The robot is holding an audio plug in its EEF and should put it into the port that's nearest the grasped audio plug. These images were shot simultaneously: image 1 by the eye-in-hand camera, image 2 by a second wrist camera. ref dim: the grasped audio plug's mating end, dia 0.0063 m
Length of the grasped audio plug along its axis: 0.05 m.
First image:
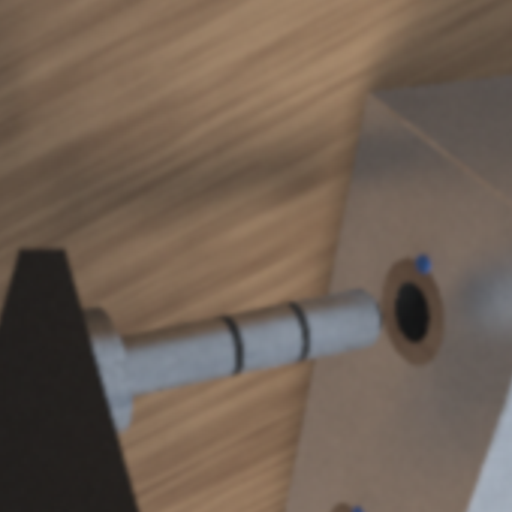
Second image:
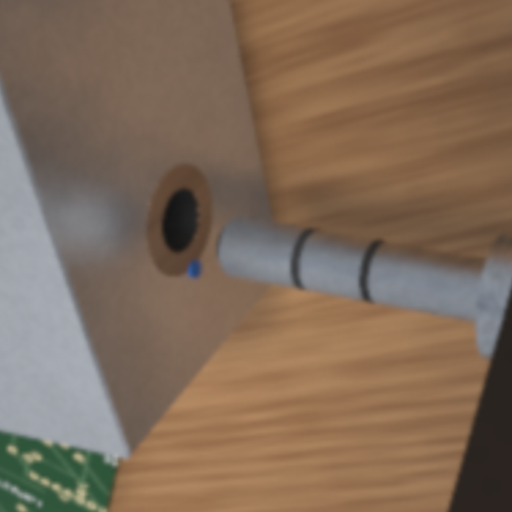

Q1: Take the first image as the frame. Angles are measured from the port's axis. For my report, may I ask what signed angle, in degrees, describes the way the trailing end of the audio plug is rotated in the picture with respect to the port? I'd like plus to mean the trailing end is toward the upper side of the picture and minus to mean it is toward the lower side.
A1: -2°
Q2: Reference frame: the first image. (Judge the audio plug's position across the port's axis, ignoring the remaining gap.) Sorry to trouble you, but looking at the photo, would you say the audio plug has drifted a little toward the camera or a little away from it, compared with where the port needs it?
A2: toward
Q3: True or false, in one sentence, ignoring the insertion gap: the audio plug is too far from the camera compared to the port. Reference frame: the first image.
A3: False, it is not too far from the camera.
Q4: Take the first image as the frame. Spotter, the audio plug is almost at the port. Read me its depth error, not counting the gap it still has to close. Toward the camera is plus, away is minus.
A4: +1.6 mm
